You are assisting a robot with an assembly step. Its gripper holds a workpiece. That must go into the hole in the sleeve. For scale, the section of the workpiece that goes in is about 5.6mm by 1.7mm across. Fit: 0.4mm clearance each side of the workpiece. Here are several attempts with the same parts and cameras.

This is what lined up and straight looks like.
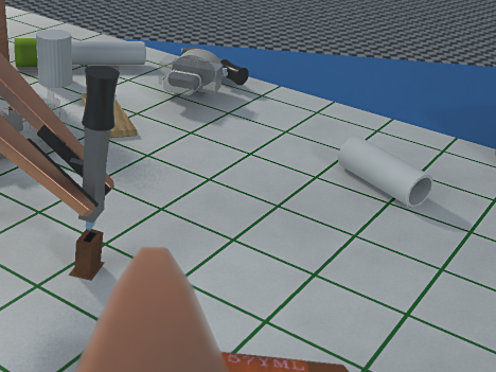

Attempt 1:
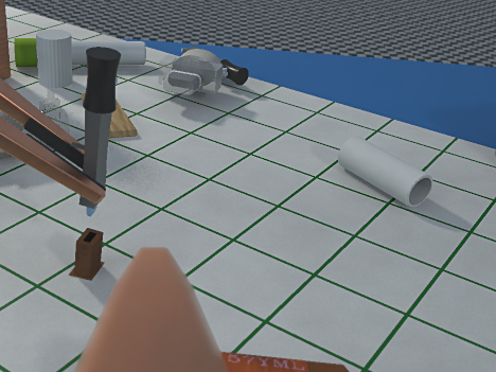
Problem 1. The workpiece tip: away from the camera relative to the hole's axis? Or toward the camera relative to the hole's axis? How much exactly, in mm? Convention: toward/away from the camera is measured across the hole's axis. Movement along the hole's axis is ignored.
0 mm

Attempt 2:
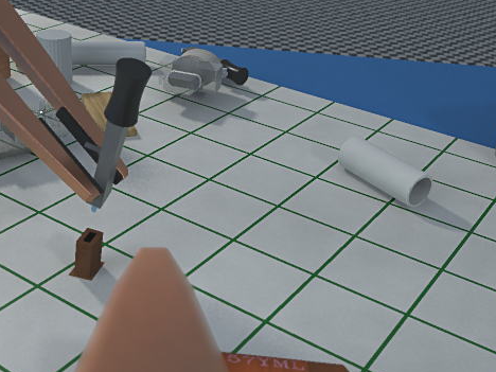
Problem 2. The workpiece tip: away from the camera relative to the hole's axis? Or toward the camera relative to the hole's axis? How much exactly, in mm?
0 mm

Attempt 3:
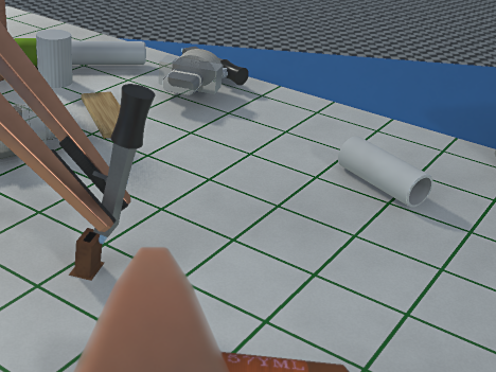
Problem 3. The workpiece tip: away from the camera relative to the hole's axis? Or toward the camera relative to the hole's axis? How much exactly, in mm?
toward, 2 mm

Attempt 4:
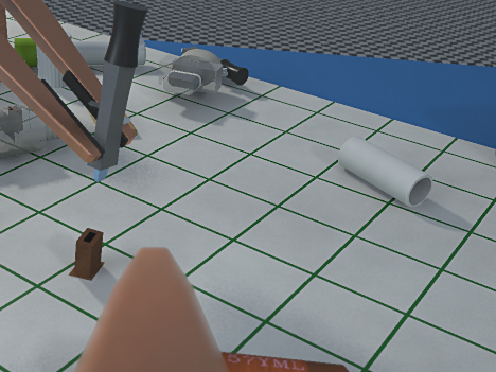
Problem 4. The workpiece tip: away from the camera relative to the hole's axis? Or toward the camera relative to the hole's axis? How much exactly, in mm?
0 mm

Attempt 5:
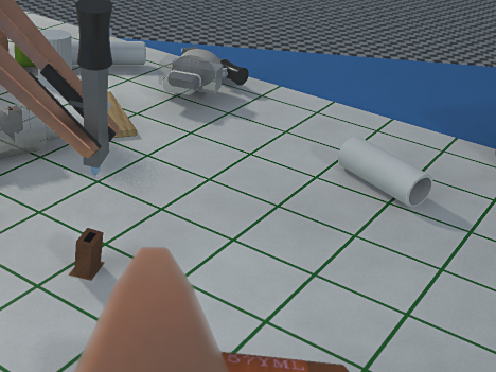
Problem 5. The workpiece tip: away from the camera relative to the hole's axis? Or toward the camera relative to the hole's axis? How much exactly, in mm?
away, 2 mm

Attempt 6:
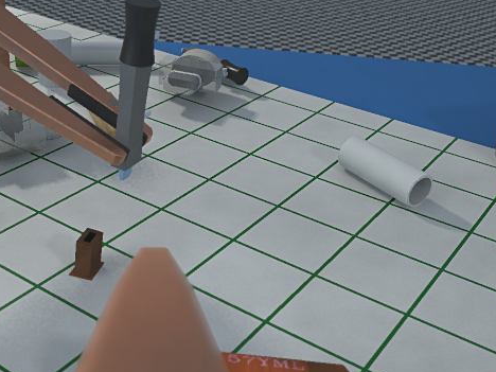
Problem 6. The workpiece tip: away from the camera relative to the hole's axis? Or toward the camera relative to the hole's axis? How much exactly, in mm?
toward, 4 mm

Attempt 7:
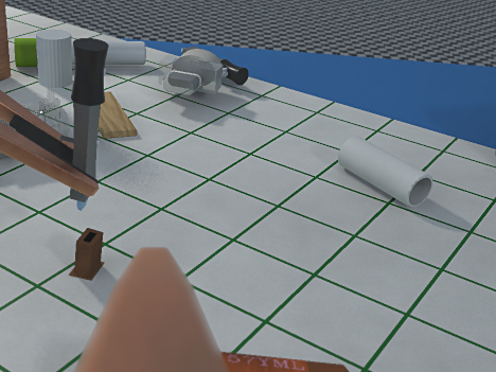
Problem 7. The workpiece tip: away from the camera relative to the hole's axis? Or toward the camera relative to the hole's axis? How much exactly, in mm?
toward, 1 mm
